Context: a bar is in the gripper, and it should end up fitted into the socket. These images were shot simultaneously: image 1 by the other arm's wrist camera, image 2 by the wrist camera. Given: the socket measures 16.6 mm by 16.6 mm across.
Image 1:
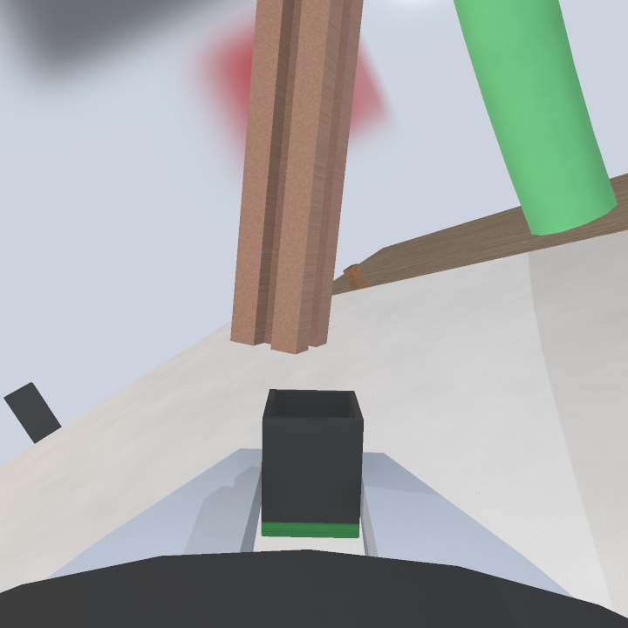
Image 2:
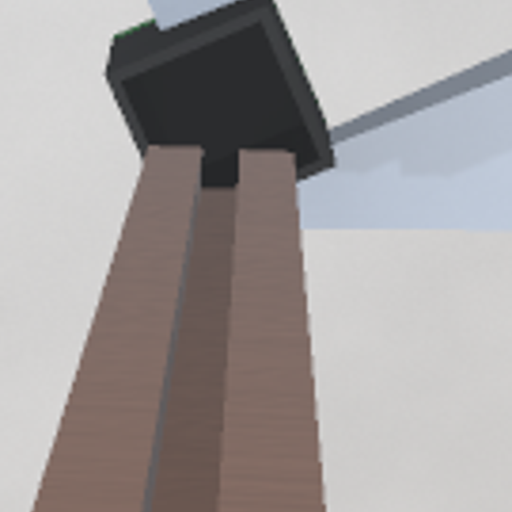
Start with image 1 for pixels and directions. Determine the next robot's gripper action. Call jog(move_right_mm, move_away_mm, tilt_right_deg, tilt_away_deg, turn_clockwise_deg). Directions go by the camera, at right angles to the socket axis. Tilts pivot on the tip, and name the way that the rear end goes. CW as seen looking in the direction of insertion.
jog(7.0, -3.6, -4, 0, -26)
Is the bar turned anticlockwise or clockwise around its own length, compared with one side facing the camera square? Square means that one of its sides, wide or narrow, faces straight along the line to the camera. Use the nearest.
Clockwise
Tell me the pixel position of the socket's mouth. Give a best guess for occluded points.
(312, 403)
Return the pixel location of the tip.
(280, 342)
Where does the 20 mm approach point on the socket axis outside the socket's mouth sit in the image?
(314, 307)
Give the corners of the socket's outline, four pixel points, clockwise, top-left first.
(275, 390), (349, 392), (356, 417), (269, 416)
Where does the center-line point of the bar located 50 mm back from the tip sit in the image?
(303, 93)
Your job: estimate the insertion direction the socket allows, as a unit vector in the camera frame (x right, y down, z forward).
[-0.02, 0.99, 0.14]
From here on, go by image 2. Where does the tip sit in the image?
(218, 220)
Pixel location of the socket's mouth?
(220, 120)
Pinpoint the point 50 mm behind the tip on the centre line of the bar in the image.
(206, 338)
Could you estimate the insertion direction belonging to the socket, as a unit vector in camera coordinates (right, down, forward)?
[0.02, -0.16, 0.99]
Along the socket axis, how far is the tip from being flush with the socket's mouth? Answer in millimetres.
12.1 mm
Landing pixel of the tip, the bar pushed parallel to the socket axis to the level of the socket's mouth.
(217, 191)
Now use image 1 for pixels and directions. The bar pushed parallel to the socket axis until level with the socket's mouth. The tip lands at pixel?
(279, 397)
